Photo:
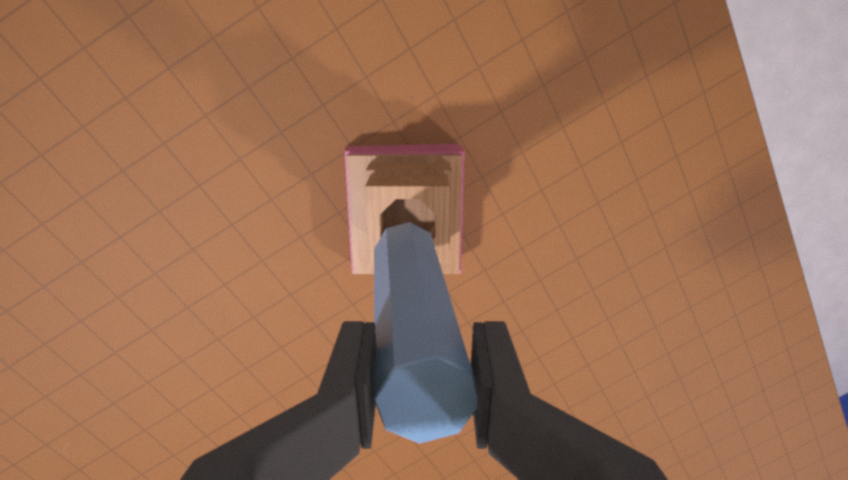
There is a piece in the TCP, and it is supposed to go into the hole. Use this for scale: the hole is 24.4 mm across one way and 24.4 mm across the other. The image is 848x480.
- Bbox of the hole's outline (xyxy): [379, 199, 435, 251]
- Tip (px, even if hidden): (405, 251)
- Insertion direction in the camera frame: [0.00, -0.36, 0.93]
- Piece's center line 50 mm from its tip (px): (414, 313)
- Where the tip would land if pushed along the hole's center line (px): (406, 236)
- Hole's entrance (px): (407, 226)
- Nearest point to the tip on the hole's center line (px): (406, 239)
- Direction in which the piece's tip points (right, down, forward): [-0.09, -0.37, 0.93]
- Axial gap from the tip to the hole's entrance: 16 mm

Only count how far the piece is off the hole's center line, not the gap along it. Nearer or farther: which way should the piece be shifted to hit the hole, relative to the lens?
Nearer

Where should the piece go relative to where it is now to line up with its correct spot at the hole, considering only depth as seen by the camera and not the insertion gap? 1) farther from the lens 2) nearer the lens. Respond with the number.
2
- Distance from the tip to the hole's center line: 5 mm
